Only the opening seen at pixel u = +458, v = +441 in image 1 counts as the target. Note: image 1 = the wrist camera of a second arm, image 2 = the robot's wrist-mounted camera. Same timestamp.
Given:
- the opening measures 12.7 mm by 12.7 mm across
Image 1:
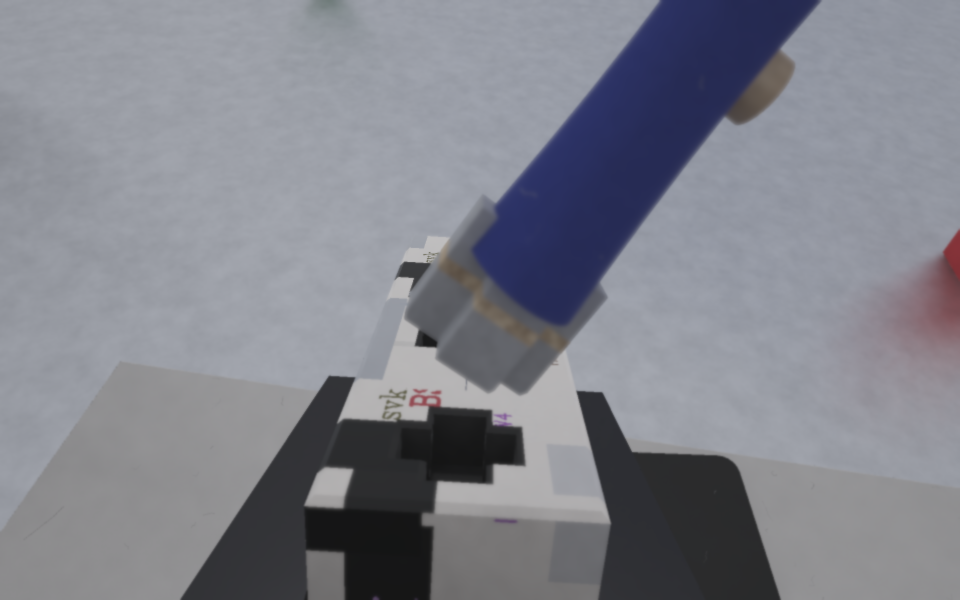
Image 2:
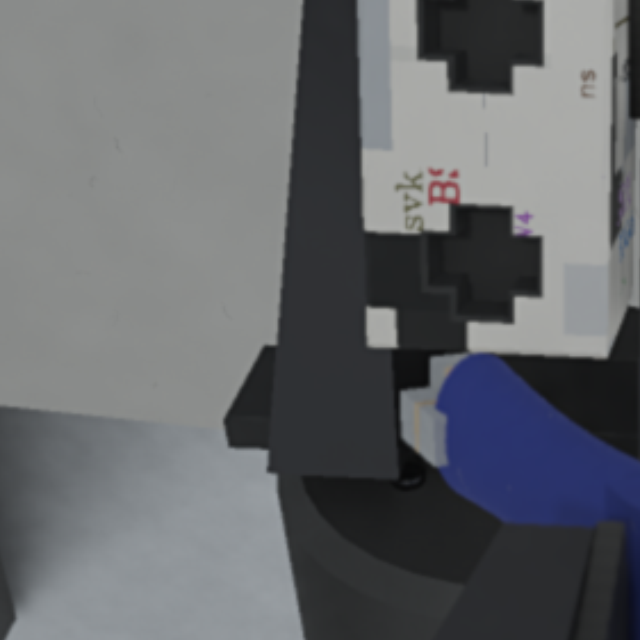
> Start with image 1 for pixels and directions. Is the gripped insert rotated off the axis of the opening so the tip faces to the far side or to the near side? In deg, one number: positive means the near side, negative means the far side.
1
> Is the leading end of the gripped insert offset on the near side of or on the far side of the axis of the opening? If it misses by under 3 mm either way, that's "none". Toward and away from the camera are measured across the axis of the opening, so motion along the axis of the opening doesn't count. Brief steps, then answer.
Image 1: tip at (463, 345), opening at (458, 441)
Image 2: tip at (452, 405), opening at (481, 264)
Let g be the gap along the axis, d the offset away from image 1's camera, and s the offset to the right in image 1
s ≈ 0.0 mm
In image 1 it looks 7.6 mm out along the axis: 0.84 g + 0.55 d = 7.6
In image 2 it looks 13.5 mm out along the axis: 0.3 g - 0.74 d - 0.6 s = 13.5
Solving: g = 16.6 mm, d = -11.5 mm
So: near side
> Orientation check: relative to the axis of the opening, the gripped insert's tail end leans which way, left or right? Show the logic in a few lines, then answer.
Tip at (463, 345)
20 mm back along its center line: (624, 141)
If it were straight, that would be at (479, 86)
The difference has a component of 150.8 px right
At about 14.02 px/mm, that's 150.8 / 14.02 = 10.8 mm
Its tail end leans asin(10.8 / 20) = 33° that way, so its tip points left
So: right
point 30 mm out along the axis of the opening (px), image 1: (475, 156)
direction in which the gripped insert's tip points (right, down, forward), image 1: [-0.59, 0.76, 0.28]
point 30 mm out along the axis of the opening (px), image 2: (420, 336)
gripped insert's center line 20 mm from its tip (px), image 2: (527, 463)
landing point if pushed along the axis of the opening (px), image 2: (483, 360)
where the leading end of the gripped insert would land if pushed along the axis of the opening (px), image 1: (453, 513)
